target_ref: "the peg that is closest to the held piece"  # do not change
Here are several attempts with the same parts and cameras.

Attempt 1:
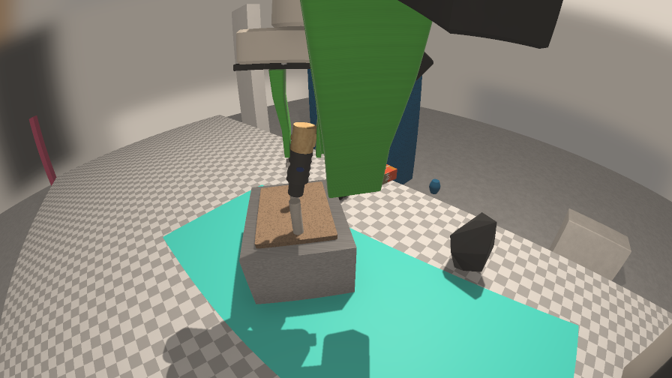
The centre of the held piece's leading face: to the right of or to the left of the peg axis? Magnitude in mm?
2.1 mm right
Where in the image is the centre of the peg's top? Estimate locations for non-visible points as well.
(294, 201)
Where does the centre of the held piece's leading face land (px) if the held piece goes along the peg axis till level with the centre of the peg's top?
(296, 199)
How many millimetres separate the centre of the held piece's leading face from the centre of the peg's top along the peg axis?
7.6 mm

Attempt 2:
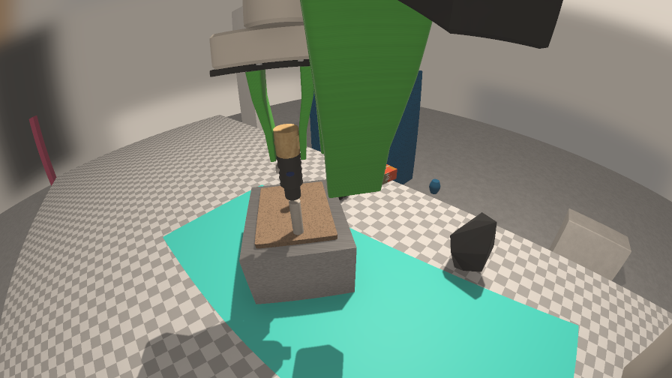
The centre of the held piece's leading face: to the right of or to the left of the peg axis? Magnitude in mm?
0.7 mm left
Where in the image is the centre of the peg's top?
(294, 201)
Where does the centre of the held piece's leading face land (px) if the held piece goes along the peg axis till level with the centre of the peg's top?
(294, 203)
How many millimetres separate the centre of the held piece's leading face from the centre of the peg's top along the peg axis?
9.0 mm

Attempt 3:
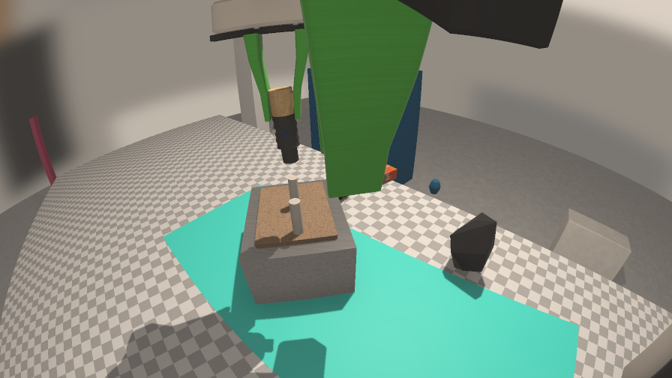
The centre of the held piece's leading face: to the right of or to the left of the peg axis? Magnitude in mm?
1.2 mm right
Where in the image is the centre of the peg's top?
(294, 201)
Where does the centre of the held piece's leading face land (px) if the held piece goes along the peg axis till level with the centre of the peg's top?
(294, 195)
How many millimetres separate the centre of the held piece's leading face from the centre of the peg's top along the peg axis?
42.1 mm

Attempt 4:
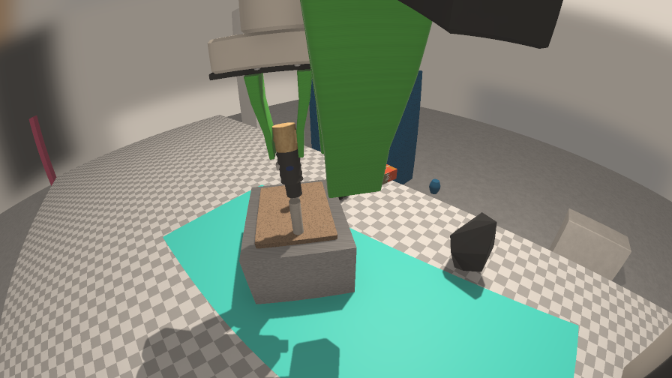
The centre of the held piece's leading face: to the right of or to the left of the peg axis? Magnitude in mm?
0.9 mm right
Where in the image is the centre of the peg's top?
(294, 201)
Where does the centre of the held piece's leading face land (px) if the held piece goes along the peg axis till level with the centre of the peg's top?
(295, 200)
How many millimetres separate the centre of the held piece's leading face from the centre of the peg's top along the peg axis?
7.1 mm

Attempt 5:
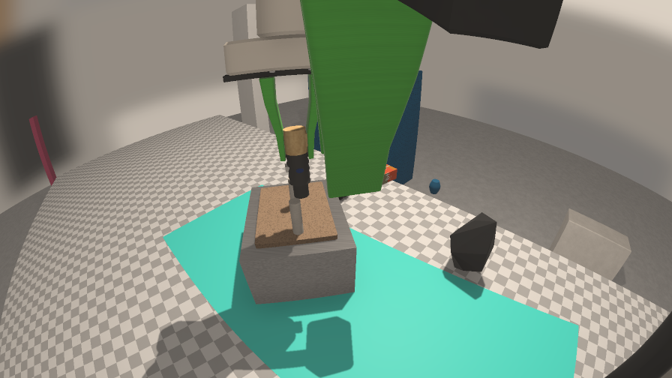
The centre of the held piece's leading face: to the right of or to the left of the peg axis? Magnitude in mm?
8.5 mm right
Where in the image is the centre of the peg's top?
(294, 201)
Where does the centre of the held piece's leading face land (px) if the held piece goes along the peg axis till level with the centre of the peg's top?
(301, 195)
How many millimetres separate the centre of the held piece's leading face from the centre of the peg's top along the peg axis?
1.0 mm

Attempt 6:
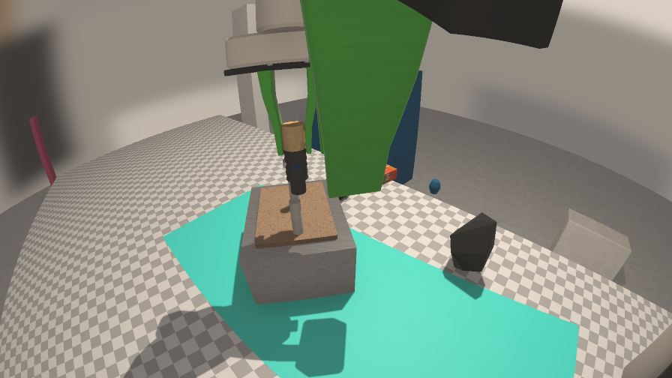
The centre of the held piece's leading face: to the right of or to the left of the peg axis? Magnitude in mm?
5.8 mm right
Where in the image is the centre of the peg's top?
(294, 201)
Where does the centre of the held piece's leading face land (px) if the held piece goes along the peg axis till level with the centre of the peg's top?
(299, 196)
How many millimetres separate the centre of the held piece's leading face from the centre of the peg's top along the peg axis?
6.2 mm
